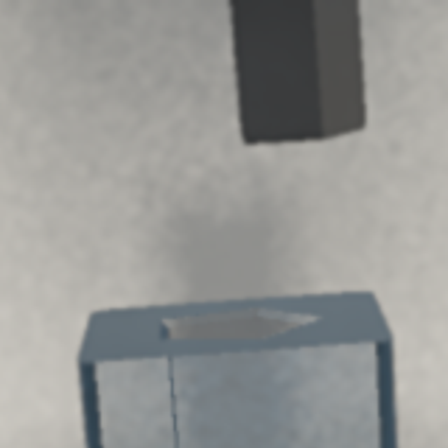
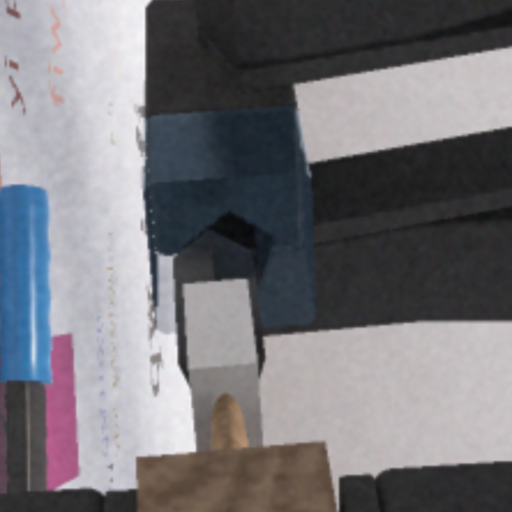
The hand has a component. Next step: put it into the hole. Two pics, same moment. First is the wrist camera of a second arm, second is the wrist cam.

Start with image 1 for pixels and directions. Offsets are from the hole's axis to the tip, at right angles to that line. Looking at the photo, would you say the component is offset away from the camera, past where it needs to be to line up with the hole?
Yes
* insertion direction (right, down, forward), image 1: [0.07, 0.94, 0.33]
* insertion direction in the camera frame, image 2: [-0.01, -0.54, 0.84]
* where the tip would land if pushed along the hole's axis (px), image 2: (210, 218)

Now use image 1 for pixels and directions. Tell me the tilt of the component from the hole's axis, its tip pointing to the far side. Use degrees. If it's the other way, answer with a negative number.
+1

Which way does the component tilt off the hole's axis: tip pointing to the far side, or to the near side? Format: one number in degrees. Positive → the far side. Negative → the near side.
+1
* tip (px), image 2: (212, 264)
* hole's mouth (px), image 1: (233, 324)
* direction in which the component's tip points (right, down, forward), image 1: [0.09, 0.93, 0.35]
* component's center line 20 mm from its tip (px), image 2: (225, 404)
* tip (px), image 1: (297, 136)
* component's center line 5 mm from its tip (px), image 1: (289, 23)
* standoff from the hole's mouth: 8.2 mm
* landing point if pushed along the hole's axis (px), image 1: (307, 313)
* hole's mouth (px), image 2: (231, 255)
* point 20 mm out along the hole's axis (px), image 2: (241, 380)
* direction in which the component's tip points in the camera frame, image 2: [-0.03, -0.56, 0.83]

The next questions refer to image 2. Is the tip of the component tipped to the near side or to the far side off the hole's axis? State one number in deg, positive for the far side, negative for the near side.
-1
